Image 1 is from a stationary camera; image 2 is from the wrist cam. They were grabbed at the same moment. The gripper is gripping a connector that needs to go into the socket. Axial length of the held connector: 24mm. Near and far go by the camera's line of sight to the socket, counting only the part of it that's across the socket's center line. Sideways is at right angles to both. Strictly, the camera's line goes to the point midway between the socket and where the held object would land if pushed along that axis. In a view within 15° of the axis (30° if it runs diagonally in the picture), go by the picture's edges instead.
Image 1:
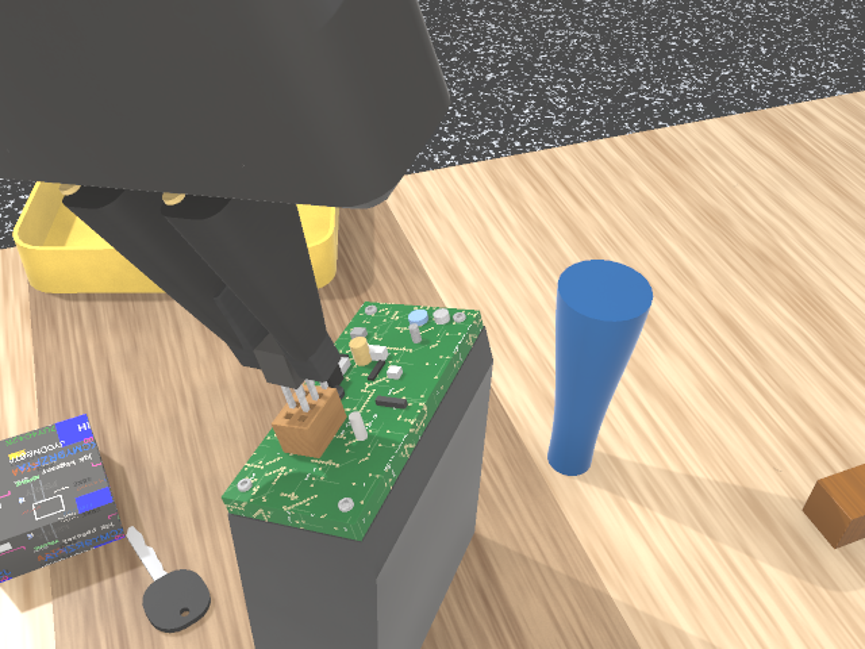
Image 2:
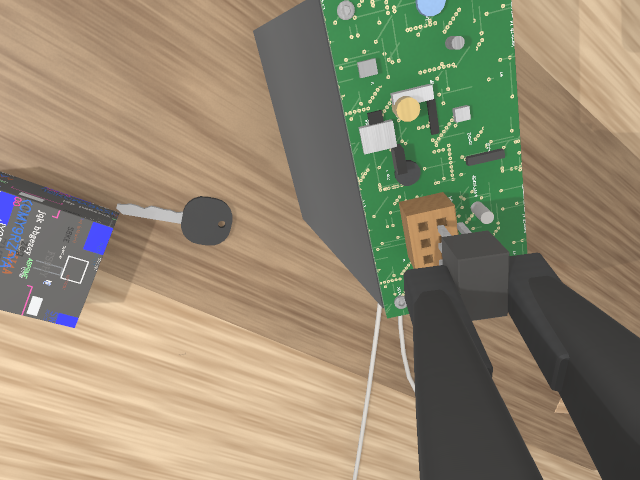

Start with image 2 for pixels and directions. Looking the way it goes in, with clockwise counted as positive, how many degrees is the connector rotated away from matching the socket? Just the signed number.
+5
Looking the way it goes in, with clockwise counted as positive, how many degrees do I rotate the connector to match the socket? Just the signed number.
-5
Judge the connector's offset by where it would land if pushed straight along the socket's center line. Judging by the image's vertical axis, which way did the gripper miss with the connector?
Up
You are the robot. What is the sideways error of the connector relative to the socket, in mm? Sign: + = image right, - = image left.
+3 mm
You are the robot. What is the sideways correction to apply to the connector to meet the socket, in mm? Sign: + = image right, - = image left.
-3 mm
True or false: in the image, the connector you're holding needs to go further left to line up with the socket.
True
